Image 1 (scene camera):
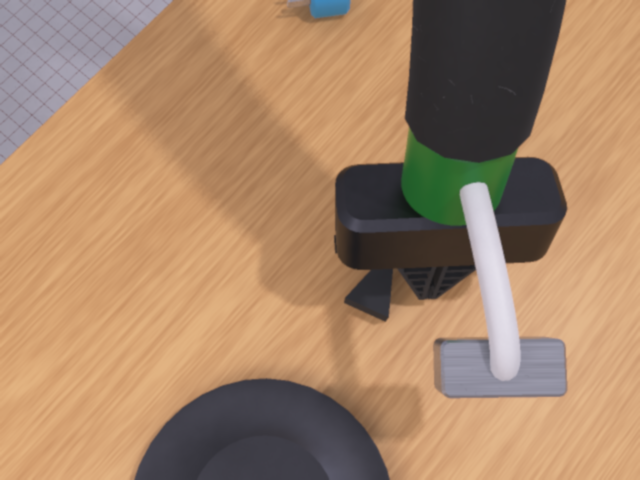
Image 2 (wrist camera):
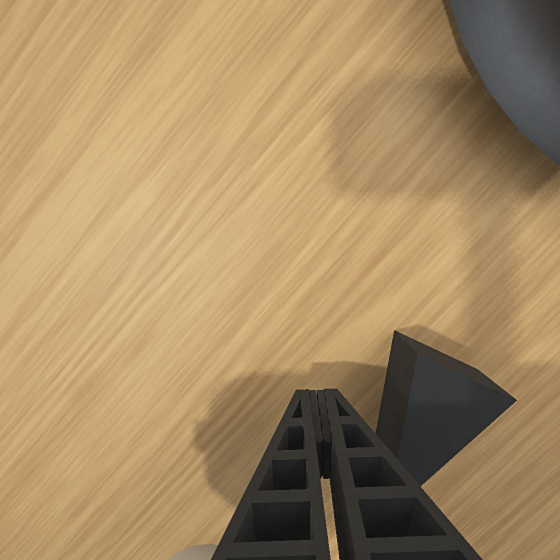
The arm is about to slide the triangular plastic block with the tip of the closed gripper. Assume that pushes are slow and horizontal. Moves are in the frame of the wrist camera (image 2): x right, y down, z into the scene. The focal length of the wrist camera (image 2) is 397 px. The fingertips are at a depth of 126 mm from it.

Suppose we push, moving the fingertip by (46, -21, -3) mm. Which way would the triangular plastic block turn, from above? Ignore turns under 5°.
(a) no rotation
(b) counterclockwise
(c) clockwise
c

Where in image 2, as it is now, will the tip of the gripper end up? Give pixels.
(468, 342)

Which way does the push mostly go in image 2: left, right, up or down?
right

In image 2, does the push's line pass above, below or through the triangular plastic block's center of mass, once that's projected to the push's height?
Above it
